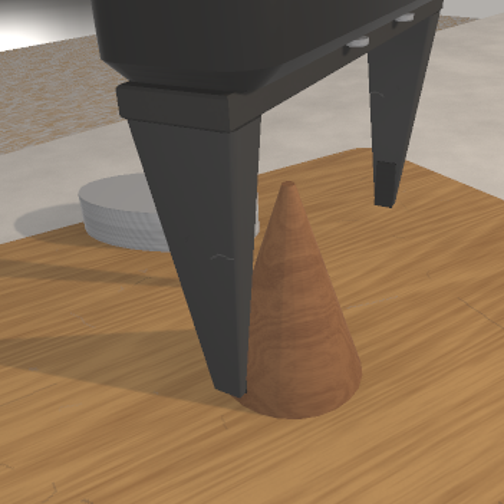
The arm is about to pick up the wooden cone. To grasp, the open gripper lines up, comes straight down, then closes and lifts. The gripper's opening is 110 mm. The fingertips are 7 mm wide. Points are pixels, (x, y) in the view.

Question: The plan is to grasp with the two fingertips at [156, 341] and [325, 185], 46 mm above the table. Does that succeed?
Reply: No
